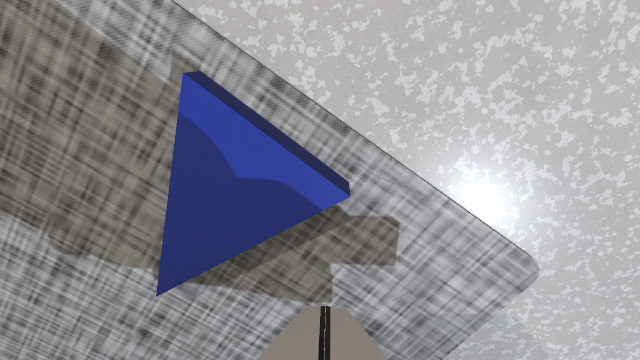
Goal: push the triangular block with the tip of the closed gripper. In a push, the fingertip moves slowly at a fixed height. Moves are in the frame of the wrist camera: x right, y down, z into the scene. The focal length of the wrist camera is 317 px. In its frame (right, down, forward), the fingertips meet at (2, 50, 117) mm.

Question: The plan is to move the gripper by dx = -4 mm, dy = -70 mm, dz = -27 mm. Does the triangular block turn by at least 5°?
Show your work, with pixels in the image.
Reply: The push goes from (325, 314) to (313, 106).
In the image, it goes mostly up.
The center of mass is at (233, 191).
The push's line passes right of the center of mass.
Pushing up, right of the center of mass, turns it counterclockwise.
Answer: Yes

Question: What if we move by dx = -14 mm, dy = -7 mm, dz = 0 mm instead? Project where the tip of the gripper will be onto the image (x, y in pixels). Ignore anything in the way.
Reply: (287, 295)

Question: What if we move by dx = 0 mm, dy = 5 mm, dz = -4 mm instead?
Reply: (326, 333)

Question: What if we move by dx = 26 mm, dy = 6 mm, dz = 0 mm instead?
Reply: (397, 331)
